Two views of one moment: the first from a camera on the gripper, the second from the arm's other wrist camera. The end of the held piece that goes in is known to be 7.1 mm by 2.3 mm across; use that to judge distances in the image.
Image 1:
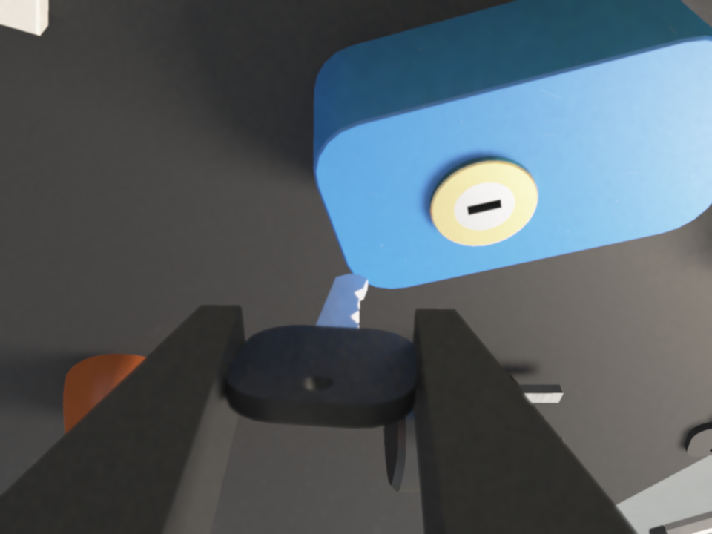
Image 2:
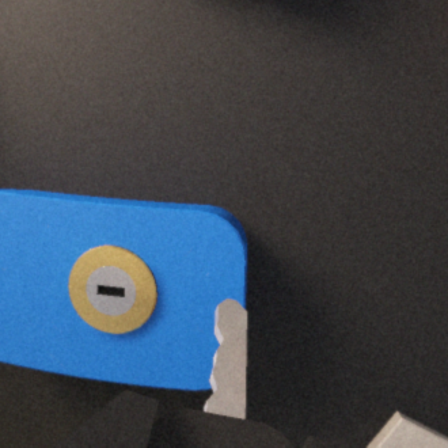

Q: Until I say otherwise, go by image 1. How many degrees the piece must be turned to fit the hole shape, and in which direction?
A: 15° counterclockwise
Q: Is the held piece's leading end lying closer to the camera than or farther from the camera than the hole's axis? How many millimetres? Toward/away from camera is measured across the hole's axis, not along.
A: Farther, 3 mm
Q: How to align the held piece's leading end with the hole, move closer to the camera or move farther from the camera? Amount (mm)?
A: Closer, 3 mm
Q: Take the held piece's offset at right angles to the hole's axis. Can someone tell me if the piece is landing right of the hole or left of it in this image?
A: It's landing left of it.
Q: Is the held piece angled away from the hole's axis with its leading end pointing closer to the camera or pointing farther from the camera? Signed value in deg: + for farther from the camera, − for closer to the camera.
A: 29
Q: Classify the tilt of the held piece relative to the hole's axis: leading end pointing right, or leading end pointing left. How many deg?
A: Right, 1 deg
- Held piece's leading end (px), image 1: (354, 279)
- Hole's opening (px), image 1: (484, 207)
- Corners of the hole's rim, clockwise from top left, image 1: (466, 206), (500, 198), (502, 207), (468, 215)
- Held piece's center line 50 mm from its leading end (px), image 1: (320, 385)
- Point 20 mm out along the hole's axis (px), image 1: (504, 271)
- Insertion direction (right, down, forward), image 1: [-0.04, -0.69, 0.72]
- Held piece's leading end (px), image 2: (230, 302)
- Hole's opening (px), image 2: (110, 291)
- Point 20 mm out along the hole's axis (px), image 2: (87, 308)
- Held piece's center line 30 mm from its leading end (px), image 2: (224, 409)
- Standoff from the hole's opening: 11 mm
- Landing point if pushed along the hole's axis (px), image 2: (231, 292)
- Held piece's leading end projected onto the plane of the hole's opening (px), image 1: (351, 244)
